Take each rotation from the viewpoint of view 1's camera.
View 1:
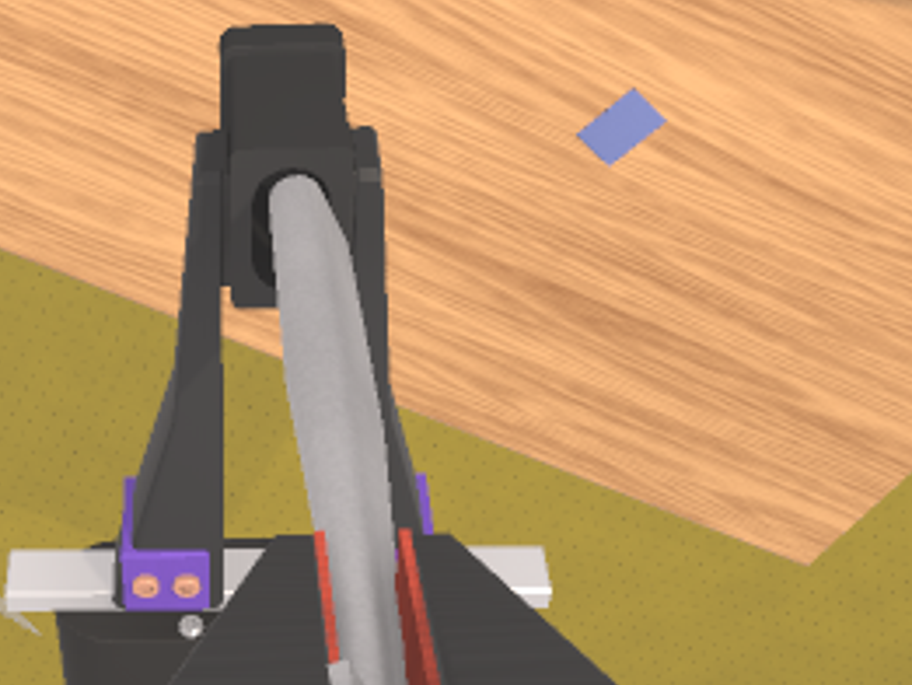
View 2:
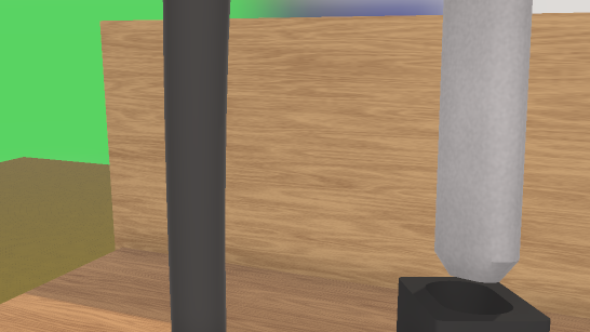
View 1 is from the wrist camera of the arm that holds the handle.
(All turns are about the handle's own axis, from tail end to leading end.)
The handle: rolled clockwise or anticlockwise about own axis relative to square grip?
Anticlockwise

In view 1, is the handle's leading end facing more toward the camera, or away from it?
Away

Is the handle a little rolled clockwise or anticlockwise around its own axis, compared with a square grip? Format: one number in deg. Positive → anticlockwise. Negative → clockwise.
+27
